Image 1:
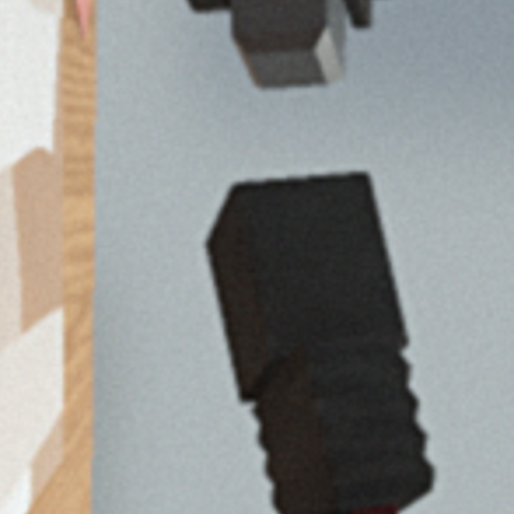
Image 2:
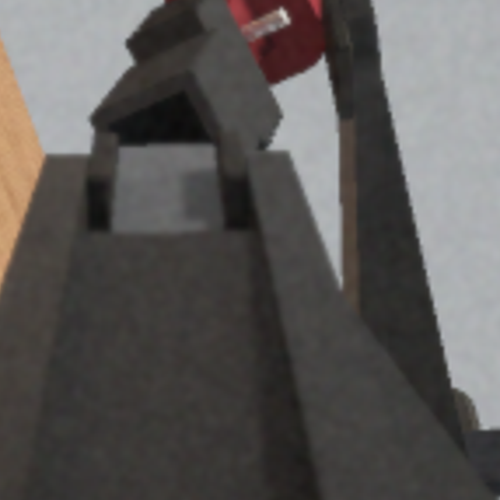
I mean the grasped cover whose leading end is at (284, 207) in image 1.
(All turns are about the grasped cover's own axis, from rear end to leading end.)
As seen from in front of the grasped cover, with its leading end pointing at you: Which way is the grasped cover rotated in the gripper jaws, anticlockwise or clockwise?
Anticlockwise
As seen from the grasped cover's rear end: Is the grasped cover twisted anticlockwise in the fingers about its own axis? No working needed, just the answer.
No
